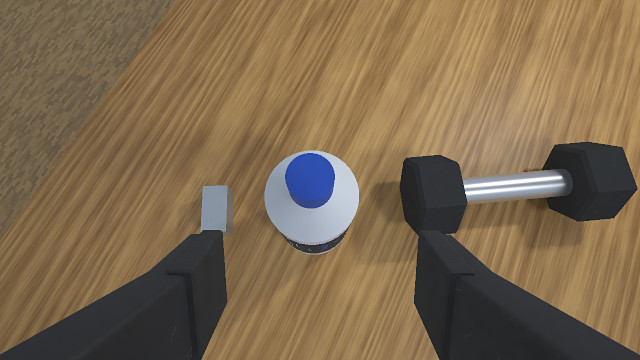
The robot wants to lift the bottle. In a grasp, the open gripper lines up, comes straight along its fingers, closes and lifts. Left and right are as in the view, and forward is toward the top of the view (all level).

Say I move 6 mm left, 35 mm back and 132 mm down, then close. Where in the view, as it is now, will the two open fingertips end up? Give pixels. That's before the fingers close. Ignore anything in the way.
(263, 331) and (358, 331)

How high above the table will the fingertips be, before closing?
77 mm

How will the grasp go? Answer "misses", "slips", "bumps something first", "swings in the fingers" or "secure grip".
misses

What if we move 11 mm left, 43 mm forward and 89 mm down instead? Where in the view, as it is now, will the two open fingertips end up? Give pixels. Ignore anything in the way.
(251, 201) and (354, 202)

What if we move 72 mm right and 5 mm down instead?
(437, 268) and (620, 268)

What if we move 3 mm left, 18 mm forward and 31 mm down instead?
(240, 227) and (386, 227)

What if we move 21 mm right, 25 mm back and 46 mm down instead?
(296, 331) and (440, 331)
